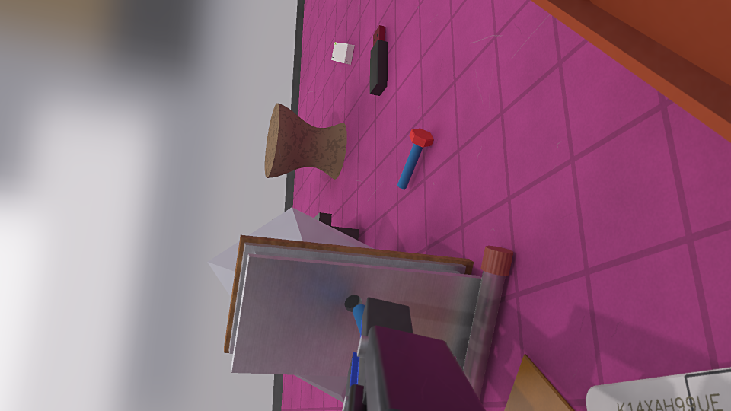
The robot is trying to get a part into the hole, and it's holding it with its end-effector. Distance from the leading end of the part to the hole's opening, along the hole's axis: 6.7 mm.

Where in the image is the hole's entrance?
(353, 303)

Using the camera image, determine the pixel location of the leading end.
(359, 310)

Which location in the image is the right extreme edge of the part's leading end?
(366, 309)

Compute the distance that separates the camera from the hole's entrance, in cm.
20.1 cm

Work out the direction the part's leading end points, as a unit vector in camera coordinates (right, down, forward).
[-0.21, -0.38, 0.90]

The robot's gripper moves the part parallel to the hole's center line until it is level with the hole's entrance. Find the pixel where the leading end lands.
(354, 302)

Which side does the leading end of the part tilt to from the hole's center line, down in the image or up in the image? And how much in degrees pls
Hard to tell from this view: somewhere between 36° up and 4° up. A closer look or another angle would help.

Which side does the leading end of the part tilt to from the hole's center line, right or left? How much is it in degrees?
Hard to tell from this view: somewhere between 11° left and 20° right. A closer look or another angle would help.
